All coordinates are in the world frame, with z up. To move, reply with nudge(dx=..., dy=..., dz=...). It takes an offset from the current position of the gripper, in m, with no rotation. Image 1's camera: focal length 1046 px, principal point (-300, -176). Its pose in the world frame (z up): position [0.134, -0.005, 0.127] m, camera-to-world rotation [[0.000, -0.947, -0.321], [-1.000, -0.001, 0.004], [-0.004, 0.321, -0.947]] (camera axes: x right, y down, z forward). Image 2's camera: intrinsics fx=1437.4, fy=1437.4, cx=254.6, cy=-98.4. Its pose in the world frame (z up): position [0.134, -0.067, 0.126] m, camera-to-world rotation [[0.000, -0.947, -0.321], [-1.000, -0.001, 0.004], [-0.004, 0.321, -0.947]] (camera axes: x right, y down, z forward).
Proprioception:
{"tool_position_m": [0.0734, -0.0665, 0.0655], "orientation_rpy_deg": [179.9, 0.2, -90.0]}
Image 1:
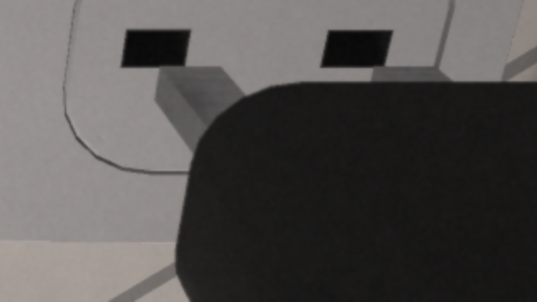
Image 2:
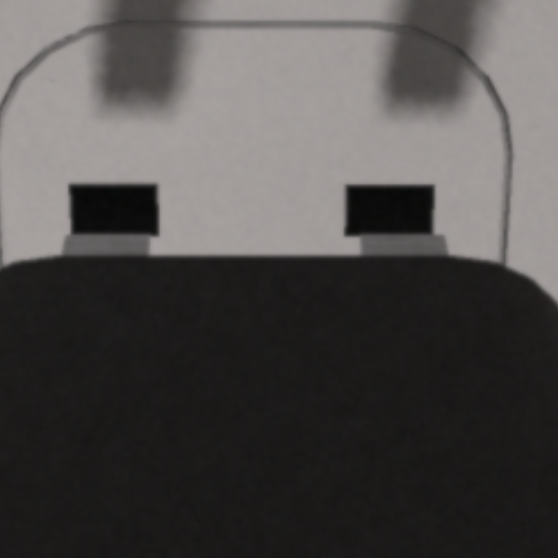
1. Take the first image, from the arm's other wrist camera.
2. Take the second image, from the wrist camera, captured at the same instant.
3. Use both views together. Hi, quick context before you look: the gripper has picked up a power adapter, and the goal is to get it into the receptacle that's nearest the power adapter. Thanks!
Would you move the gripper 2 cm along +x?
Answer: nudge(dx=0.0200, dy=0.0000, dz=0.0000)
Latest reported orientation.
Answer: [179.9, 0.2, -90.0]
